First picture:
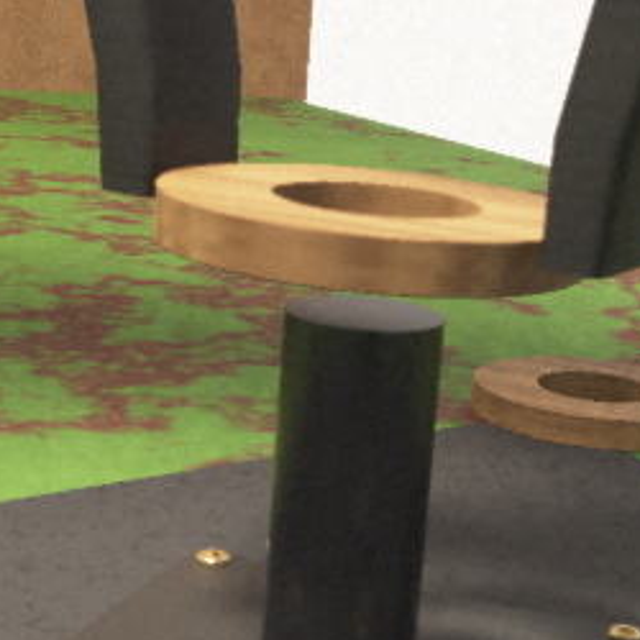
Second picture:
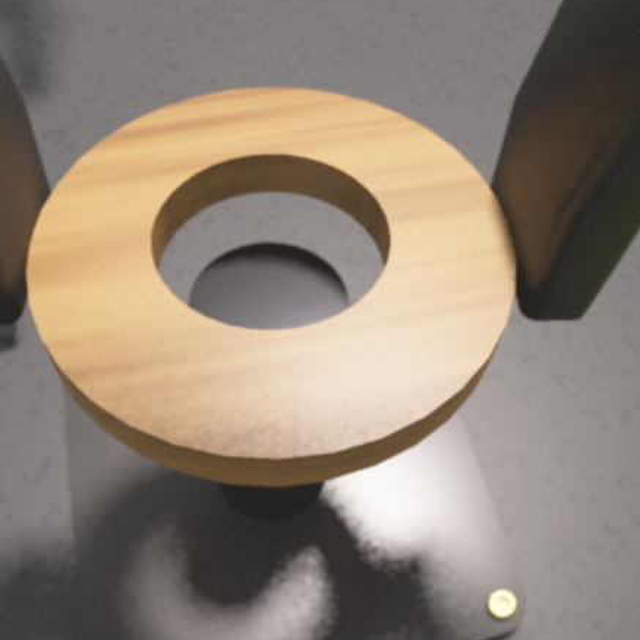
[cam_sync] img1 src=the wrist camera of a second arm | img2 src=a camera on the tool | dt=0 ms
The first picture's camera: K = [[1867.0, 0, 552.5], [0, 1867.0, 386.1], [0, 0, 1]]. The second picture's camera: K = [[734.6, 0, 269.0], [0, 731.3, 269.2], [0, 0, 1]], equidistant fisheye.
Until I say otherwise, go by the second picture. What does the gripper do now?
It's lined up and straight, so guide it straight on.
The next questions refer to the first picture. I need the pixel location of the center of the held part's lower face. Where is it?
(373, 251)
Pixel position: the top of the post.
(365, 312)
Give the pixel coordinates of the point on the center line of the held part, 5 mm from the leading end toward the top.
(376, 214)
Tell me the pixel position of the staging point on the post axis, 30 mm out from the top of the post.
(383, 91)
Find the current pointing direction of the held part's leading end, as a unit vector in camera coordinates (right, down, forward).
[-0.11, 0.96, 0.24]
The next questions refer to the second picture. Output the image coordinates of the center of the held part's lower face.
(271, 270)
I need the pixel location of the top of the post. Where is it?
(268, 301)
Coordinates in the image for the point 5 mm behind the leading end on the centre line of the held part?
(270, 244)
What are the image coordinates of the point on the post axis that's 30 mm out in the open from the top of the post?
(265, 128)
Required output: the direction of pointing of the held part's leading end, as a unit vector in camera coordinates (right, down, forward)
[0.01, 0.64, 0.76]
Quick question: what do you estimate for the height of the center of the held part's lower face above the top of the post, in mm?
8
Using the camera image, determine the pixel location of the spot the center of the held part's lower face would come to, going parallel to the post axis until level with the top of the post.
(271, 310)
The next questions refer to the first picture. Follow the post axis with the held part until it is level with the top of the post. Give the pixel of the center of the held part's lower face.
(368, 310)
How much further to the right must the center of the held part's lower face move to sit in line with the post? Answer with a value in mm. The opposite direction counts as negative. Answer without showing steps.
0
